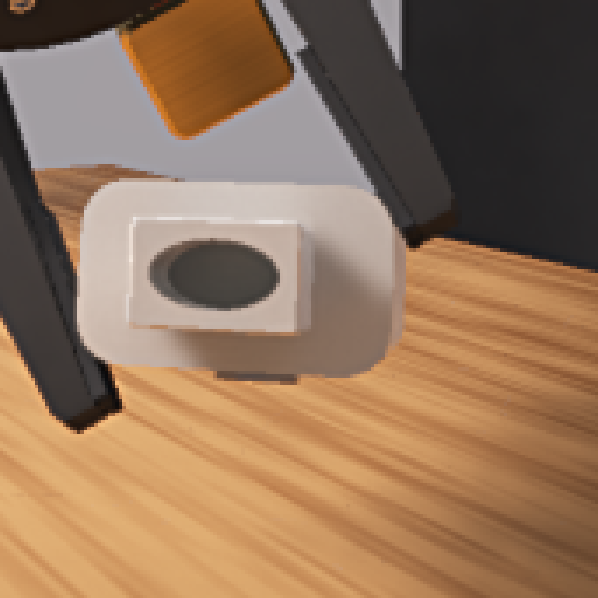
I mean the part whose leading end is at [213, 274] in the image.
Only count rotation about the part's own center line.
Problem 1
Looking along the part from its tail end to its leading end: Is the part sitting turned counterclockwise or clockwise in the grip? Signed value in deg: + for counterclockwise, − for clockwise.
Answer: 31
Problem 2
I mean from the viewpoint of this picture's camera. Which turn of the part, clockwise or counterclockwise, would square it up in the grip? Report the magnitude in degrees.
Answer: counterclockwise, 31 deg
